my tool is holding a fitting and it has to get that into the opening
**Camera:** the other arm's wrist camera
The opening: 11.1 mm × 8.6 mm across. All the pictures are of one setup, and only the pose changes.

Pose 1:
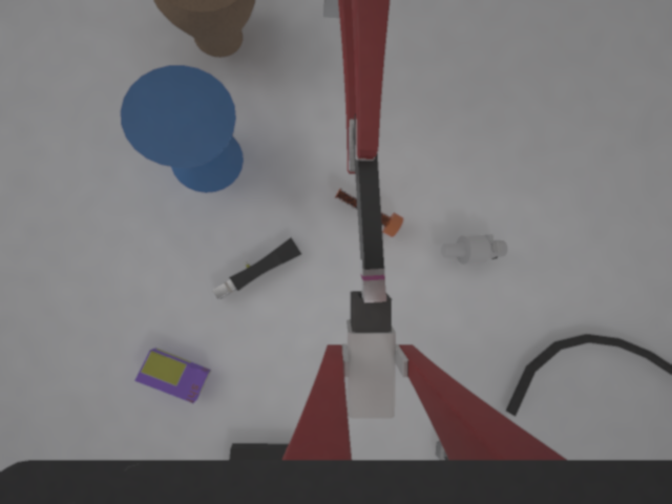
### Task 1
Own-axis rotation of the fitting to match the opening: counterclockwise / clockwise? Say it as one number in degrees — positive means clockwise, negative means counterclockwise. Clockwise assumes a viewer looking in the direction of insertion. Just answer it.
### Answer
0

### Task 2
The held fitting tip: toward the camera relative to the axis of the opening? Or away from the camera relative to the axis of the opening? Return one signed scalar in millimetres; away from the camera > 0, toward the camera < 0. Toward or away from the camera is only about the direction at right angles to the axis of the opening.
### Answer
-13.0

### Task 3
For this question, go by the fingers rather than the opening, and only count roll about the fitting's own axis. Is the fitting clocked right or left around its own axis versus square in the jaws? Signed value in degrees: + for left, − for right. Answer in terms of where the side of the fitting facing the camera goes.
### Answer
4

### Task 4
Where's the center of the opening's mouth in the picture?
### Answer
[369, 294]

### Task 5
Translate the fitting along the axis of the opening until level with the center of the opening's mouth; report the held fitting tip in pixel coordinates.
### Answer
[373, 302]

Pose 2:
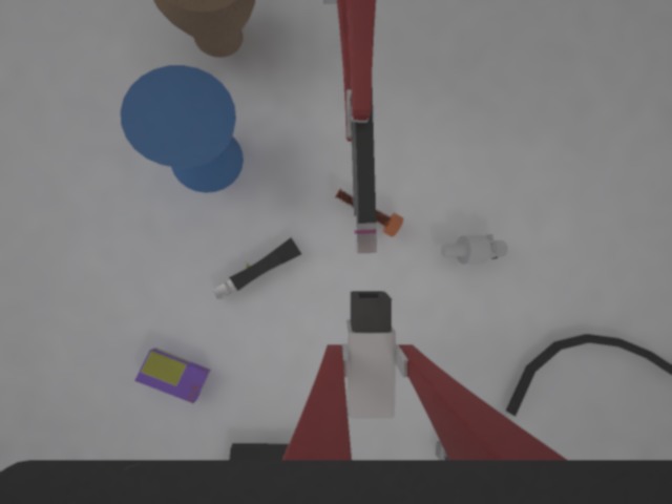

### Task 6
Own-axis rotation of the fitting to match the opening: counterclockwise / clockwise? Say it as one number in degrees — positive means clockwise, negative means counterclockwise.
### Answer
2

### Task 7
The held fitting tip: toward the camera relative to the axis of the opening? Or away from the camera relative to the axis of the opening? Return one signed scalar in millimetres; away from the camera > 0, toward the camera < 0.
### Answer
0.4

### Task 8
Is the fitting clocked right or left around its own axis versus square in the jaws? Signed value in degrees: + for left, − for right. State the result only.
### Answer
0

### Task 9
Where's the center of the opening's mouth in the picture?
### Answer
[369, 294]

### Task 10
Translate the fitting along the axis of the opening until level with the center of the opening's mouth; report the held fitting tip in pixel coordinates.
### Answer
[365, 294]

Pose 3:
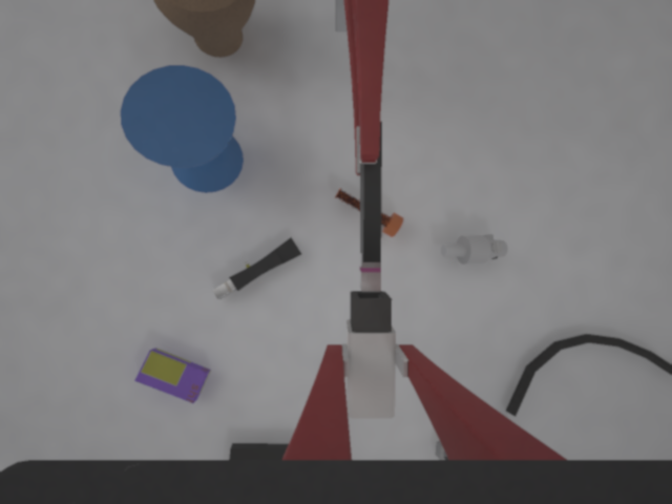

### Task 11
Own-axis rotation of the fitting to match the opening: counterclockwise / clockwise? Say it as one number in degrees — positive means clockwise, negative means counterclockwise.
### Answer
0

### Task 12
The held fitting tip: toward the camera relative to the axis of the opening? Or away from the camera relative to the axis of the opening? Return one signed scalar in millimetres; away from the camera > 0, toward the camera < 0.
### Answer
0.0

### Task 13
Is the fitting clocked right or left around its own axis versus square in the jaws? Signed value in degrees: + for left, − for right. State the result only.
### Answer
0

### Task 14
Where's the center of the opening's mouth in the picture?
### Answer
[369, 294]

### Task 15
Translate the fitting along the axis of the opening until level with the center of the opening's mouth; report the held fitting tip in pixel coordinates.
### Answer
[369, 294]

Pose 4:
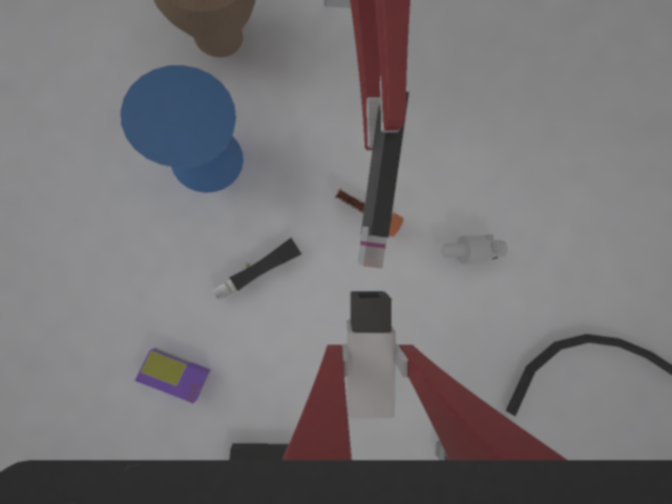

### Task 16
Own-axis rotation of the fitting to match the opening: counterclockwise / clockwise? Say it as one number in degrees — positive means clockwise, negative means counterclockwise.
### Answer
8

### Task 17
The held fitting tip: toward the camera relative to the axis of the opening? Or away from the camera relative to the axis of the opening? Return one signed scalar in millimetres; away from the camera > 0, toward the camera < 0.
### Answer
-4.4

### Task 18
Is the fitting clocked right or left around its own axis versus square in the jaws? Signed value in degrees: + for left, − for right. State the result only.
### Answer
0

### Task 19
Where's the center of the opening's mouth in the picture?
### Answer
[369, 294]

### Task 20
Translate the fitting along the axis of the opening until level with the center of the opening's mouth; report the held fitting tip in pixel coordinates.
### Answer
[369, 297]

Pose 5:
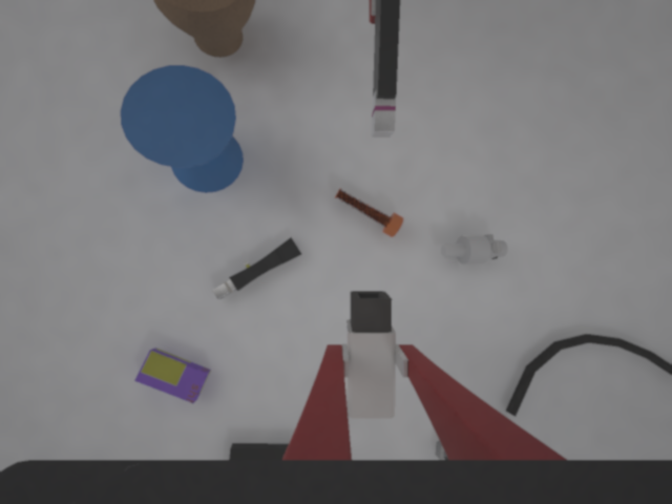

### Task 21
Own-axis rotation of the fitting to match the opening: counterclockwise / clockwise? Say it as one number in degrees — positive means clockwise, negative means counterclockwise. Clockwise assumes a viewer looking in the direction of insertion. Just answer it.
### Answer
0

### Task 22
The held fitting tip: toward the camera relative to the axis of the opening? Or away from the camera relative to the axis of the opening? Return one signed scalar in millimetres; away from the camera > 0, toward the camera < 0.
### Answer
-1.2

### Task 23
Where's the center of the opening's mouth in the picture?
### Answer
[369, 294]

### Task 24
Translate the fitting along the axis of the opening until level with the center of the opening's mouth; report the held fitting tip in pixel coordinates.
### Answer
[381, 295]

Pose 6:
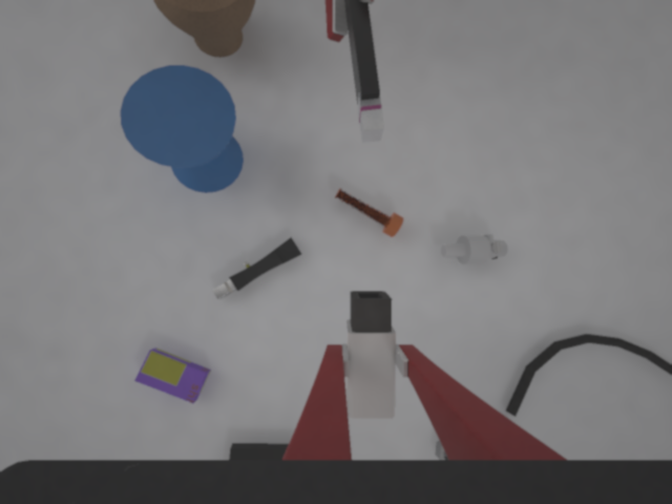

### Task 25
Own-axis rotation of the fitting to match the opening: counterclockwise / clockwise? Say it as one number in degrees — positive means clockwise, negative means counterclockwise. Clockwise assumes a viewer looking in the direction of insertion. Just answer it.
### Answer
-1

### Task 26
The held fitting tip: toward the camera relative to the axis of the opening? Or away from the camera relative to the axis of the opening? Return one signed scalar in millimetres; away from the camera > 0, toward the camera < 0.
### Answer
-5.3

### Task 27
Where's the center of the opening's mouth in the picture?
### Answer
[369, 294]

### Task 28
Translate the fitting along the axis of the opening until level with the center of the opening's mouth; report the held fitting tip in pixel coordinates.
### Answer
[371, 297]
